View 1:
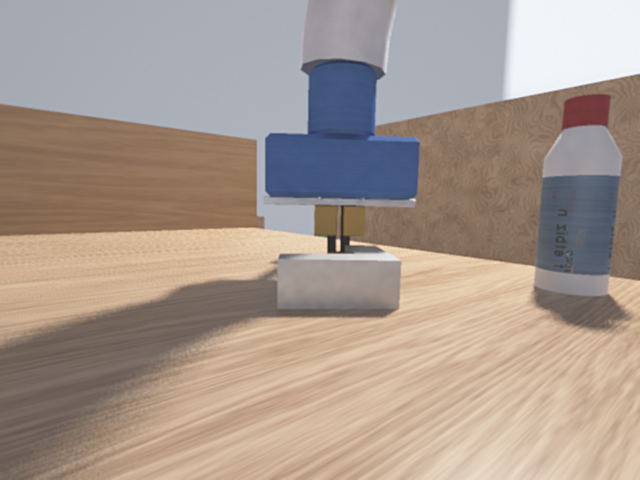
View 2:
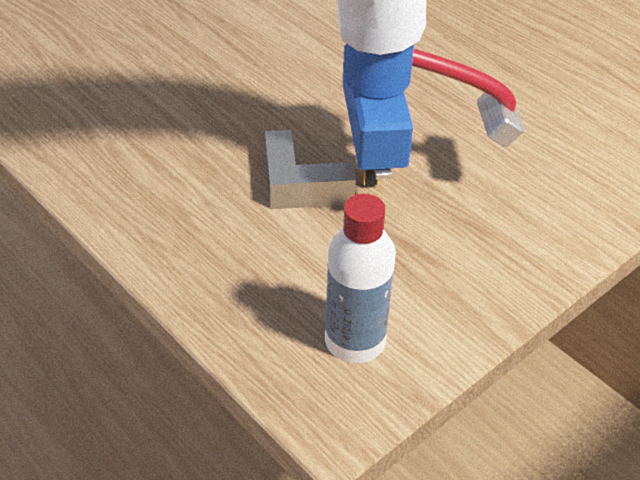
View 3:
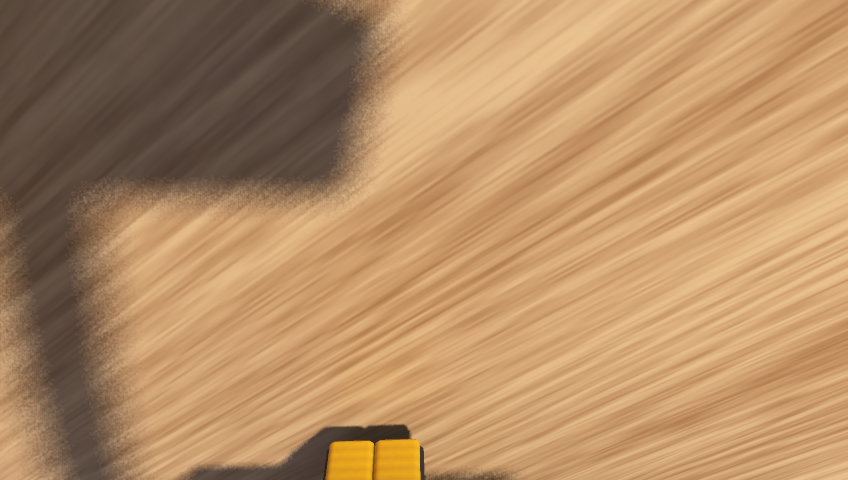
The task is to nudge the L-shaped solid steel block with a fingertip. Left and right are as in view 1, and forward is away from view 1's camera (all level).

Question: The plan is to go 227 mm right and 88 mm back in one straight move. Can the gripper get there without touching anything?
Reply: No.
